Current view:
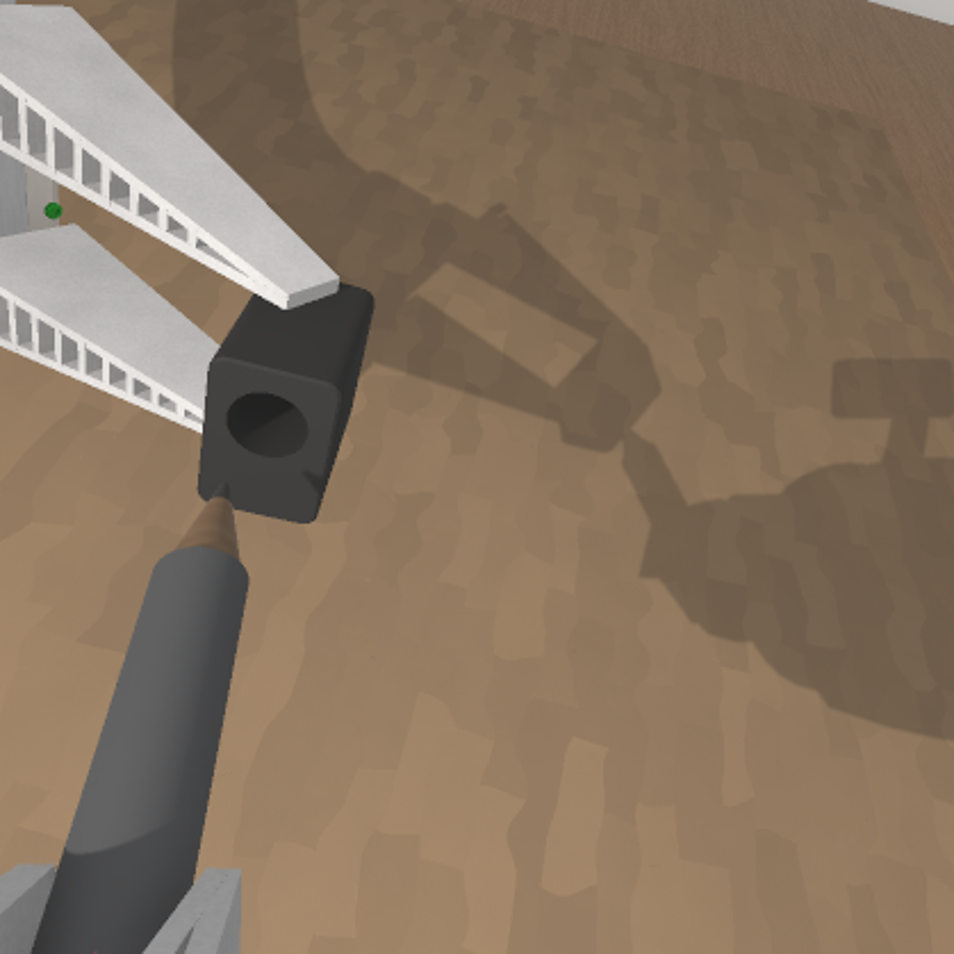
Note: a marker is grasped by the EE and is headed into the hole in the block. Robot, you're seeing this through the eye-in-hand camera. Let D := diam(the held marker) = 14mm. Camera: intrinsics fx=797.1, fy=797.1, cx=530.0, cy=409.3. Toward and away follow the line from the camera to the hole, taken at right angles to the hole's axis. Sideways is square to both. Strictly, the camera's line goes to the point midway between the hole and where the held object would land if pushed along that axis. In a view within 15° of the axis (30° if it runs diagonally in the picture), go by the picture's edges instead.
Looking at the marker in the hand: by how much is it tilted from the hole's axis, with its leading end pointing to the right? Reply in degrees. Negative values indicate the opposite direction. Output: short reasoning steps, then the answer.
Leading end at (225, 485)
50 mm back along its center line: (159, 747)
If it were straight, that would be at (96, 748)
The difference has a component of 56.4 px to the right
At about 8.44 px/mm, that's 56.4 / 8.44 = 6.7 mm
Its tail end leans asin(6.7 / 50) = 8° that way, so its leading end points to the left
So: -8

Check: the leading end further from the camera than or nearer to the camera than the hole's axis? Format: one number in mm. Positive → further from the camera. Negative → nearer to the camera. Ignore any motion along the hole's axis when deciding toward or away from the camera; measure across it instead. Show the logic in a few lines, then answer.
Leading end at (225, 485), hole at (267, 426)
Gap along the axis ≈ 19.4 mm
Pushed straight in, it lands at (256, 420)
Its miss has a component of 1.1 px nearer to the camera
Scale that way ≈ 3.95 px/mm
Offset = 1.1 / 3.95 = 0.3 mm
So: -0.3

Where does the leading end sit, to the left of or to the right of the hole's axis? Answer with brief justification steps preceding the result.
Leading end at (225, 485), hole at (267, 426)
Gap along the axis ≈ 19.4 mm
Pushed straight in, it lands at (256, 420)
Its miss has a component of 12.3 px to the left
Scale that way ≈ 5.34 px/mm
Offset = 12.3 / 5.34 = 2.3 mm
So: Left

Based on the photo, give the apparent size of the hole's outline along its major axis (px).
84

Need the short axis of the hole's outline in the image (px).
62

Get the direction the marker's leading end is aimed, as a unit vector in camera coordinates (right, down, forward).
[-0.14, -0.58, 0.80]

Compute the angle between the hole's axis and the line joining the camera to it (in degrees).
40
